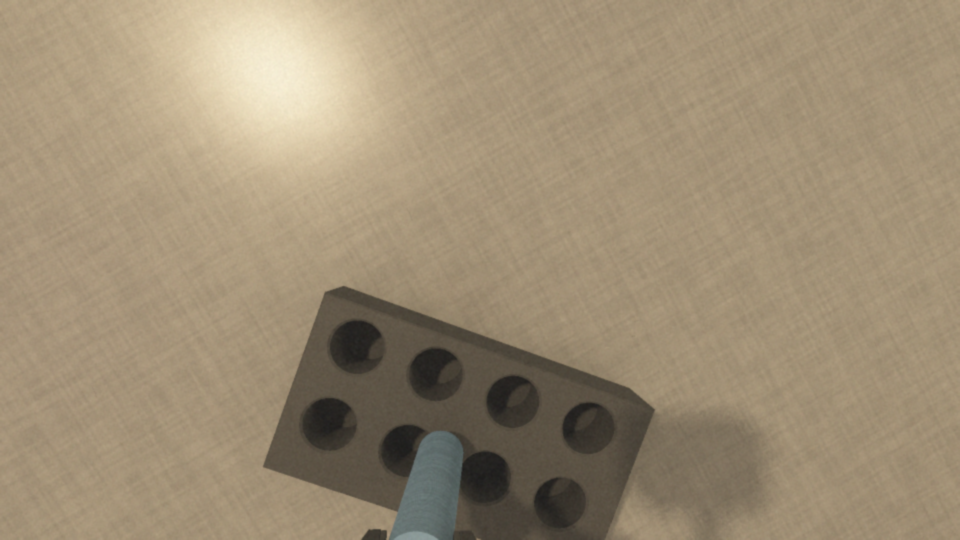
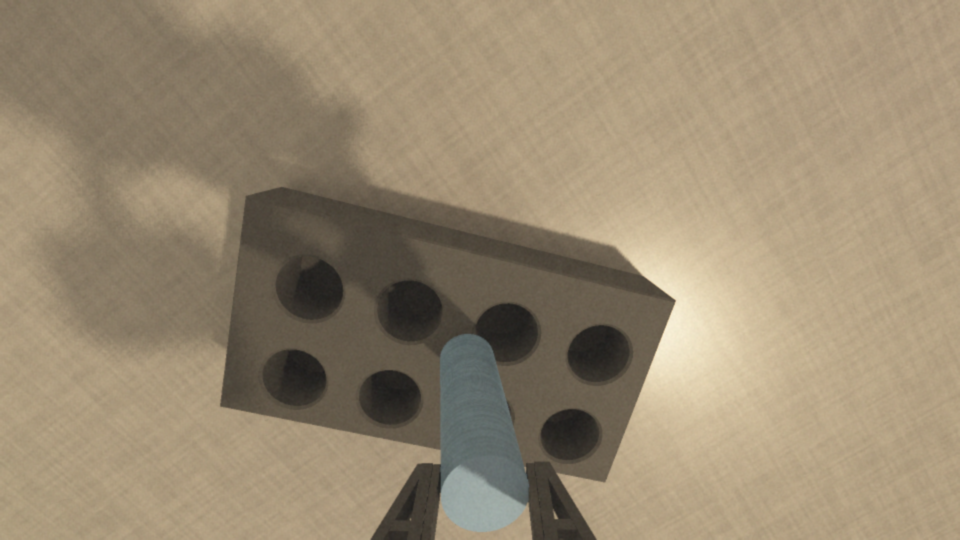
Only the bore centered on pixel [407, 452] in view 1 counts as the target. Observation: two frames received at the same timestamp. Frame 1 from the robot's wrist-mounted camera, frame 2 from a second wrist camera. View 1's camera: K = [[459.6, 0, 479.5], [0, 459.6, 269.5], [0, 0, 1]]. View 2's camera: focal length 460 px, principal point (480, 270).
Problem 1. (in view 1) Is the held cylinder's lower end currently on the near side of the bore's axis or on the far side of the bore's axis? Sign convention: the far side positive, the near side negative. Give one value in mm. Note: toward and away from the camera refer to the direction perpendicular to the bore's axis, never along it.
-6.6

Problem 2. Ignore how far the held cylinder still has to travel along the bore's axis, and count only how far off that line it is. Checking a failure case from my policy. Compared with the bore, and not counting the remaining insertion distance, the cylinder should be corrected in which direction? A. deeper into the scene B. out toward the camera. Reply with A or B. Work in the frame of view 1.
A

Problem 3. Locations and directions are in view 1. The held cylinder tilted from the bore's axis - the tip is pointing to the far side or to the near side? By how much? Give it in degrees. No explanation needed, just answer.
Near side, 1.7°

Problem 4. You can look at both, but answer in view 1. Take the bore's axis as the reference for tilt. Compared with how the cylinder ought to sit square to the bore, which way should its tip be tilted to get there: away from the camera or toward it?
Away from the camera

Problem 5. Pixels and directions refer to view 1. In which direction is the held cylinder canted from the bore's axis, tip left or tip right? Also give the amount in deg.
Right, 2.9°

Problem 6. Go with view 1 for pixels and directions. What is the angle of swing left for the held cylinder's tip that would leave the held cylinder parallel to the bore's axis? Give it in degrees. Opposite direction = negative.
2.9
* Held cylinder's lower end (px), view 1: (440, 452)
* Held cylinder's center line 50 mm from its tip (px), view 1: (425, 524)
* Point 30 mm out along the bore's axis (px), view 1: (398, 486)
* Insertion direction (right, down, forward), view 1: [-0.04, -0.05, 1.00]
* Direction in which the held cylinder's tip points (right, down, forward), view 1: [0.02, -0.07, 1.00]
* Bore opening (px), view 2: (506, 334)
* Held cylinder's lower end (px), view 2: (467, 359)
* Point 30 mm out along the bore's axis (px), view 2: (515, 373)
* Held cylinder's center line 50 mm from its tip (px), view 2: (478, 444)
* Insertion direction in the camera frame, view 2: [-0.03, -0.27, 0.96]
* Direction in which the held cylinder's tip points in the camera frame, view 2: [-0.09, -0.25, 0.97]
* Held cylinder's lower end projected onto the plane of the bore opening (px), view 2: (466, 347)
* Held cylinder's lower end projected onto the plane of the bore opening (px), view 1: (441, 443)

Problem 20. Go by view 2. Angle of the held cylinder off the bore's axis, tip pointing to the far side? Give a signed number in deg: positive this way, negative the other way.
1.1

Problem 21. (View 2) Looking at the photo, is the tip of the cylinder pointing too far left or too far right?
It's pointing too far left.
